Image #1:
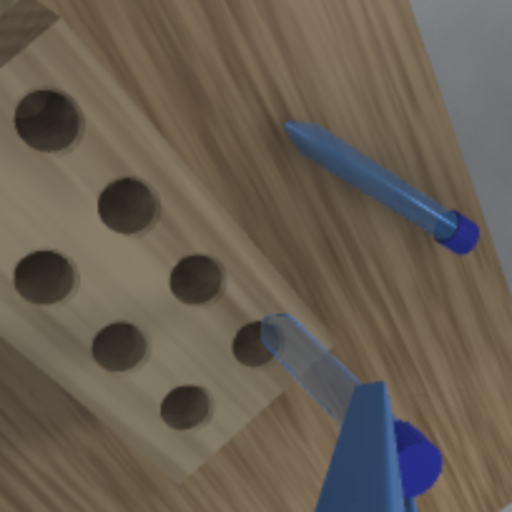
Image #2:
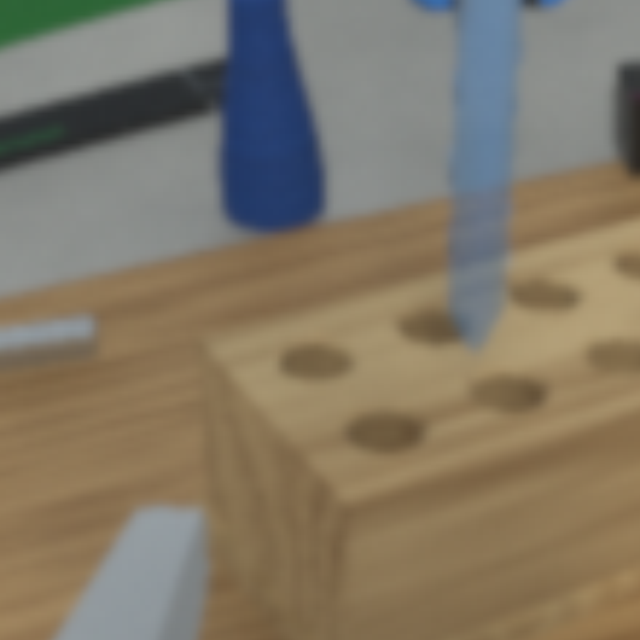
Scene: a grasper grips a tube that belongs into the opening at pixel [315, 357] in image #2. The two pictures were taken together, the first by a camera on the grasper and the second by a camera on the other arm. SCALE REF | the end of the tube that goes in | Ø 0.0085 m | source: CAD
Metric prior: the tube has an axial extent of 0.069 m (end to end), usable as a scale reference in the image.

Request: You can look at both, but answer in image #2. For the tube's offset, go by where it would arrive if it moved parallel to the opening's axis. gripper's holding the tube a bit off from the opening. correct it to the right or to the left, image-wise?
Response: to the left
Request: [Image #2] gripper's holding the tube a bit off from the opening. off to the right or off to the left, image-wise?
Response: to the right
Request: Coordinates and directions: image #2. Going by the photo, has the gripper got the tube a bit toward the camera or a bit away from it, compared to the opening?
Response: A bit toward the camera, 18.0 mm.
